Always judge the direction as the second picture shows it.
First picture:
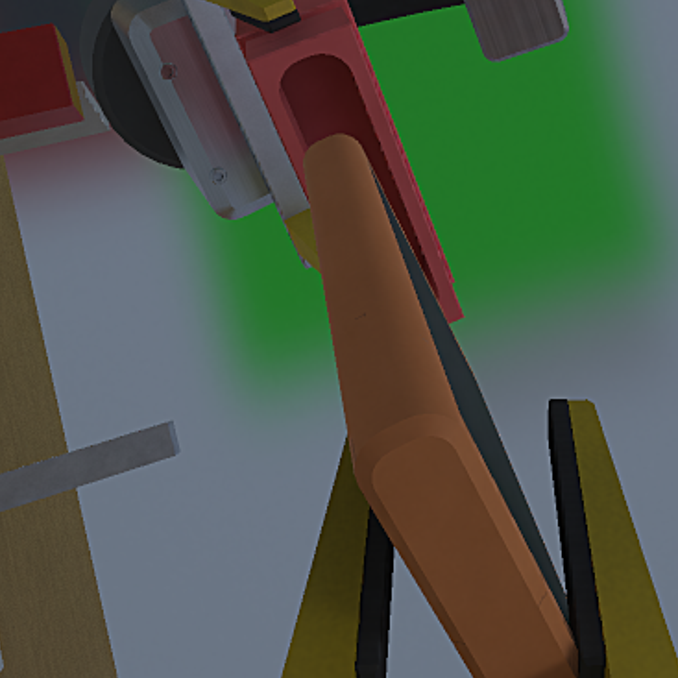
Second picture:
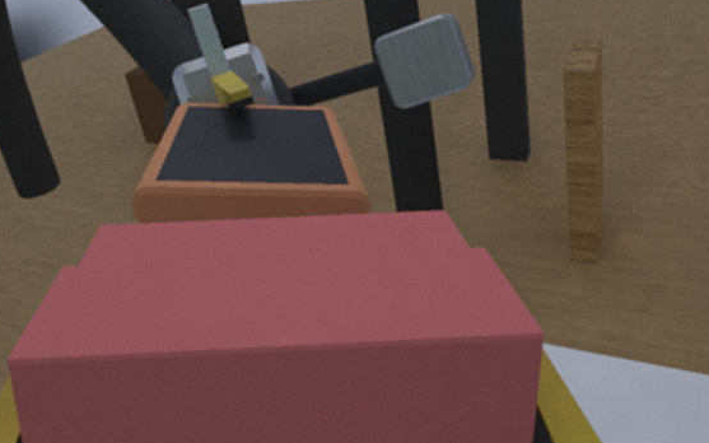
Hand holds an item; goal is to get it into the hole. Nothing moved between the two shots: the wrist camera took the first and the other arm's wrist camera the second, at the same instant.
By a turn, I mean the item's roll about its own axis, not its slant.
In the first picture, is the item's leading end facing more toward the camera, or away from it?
away

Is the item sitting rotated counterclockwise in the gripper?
no
